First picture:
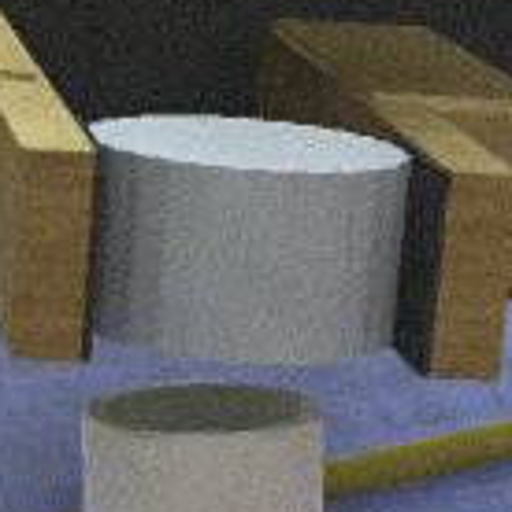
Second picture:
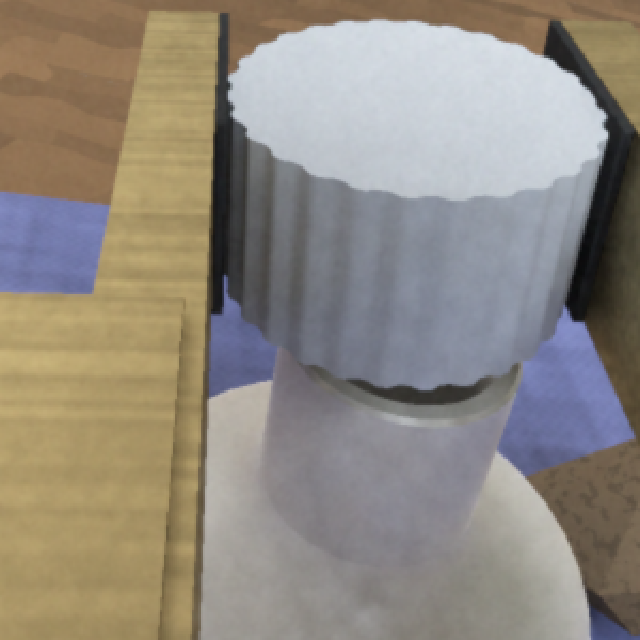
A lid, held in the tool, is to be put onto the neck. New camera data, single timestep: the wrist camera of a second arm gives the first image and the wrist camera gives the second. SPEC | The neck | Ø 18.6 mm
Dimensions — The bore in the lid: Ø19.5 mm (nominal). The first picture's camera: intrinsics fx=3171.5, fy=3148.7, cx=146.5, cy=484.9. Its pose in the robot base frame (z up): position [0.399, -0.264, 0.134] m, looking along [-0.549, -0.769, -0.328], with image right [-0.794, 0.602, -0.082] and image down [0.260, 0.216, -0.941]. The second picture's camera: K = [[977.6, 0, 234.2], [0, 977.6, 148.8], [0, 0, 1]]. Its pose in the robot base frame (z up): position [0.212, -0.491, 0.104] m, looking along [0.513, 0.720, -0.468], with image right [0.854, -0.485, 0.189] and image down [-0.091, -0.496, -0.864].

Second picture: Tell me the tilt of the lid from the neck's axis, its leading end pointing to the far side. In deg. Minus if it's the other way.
1

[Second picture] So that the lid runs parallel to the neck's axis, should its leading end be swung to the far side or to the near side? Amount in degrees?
near side, 1 degree

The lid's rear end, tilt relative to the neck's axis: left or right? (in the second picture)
left

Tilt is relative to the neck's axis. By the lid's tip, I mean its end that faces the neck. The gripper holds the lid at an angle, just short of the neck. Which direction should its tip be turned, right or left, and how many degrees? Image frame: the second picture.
Left, 5 degrees

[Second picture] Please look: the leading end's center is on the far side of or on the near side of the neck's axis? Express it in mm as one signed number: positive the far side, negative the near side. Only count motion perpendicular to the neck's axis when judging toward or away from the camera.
-0.9

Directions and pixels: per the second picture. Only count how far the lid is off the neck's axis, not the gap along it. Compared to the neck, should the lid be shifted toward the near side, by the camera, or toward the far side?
Toward the far side, 0.9 mm.

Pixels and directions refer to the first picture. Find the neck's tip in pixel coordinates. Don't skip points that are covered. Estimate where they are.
(202, 407)

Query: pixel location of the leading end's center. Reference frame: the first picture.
(231, 327)

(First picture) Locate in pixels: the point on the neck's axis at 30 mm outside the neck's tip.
(201, 19)

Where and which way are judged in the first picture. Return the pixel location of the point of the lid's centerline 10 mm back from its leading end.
(242, 199)

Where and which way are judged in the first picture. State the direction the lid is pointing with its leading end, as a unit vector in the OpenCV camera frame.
[-0.08, 0.96, 0.26]

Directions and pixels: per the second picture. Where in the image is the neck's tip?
(403, 332)

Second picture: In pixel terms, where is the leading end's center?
(389, 268)

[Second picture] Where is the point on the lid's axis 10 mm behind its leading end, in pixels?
(405, 151)

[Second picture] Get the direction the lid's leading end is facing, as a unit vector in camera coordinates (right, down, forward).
[-0.02, 0.86, 0.52]

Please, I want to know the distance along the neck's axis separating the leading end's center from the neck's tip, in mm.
6.3 mm

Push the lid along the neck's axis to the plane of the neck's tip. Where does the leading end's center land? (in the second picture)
(374, 332)

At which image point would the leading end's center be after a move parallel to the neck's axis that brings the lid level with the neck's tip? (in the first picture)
(231, 405)

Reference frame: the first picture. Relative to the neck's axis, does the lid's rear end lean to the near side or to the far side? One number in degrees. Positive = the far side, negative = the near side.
1
